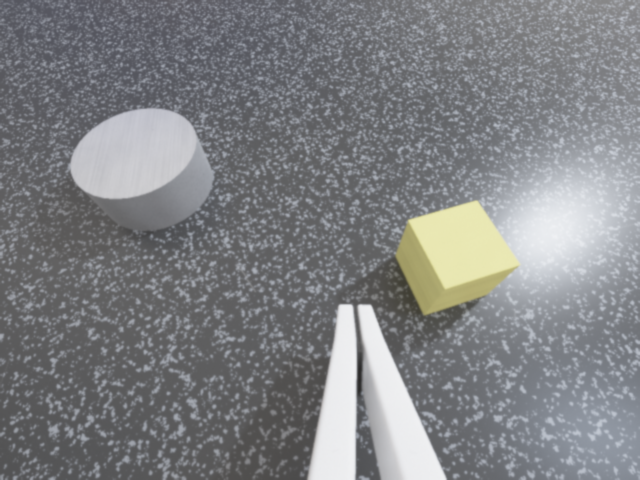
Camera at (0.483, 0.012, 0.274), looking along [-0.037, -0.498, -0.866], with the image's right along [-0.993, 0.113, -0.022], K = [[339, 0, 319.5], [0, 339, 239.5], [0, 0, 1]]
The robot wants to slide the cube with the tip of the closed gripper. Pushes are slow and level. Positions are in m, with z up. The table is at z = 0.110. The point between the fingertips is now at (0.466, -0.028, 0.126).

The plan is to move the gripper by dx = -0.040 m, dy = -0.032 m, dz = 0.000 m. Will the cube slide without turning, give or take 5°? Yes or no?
No
